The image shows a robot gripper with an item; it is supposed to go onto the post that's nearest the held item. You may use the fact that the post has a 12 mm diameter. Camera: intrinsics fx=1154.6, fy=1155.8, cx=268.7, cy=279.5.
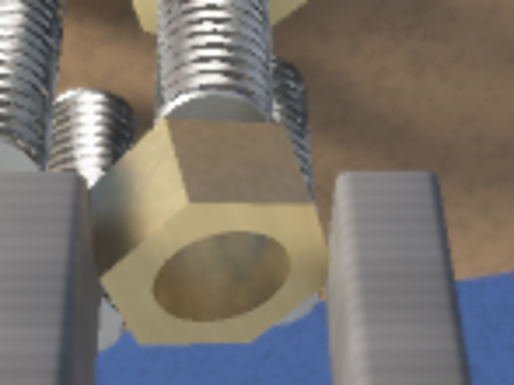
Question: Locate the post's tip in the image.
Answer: [214, 136]
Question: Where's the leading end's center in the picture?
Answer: [198, 194]
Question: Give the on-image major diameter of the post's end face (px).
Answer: 119
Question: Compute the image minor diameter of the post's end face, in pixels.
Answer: 85
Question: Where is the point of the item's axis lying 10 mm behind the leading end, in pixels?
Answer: [221, 276]
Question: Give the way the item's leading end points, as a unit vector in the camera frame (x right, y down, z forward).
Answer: [-0.24, -0.77, 0.59]
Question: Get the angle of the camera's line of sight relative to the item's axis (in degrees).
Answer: 49
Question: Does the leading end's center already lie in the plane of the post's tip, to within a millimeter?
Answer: no
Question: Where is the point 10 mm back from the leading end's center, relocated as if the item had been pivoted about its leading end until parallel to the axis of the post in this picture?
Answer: [197, 278]
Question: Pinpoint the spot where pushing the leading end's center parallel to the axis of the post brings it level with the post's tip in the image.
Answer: [198, 145]
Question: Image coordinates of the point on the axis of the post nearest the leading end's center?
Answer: [214, 186]
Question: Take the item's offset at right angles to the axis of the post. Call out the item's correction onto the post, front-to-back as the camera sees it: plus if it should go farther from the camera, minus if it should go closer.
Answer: -1.2 mm
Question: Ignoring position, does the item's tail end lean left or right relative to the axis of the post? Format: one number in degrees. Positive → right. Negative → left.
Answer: 12
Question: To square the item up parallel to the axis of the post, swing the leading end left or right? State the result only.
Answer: right
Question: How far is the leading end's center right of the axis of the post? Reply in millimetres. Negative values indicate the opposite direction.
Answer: -1.5
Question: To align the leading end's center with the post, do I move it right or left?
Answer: right
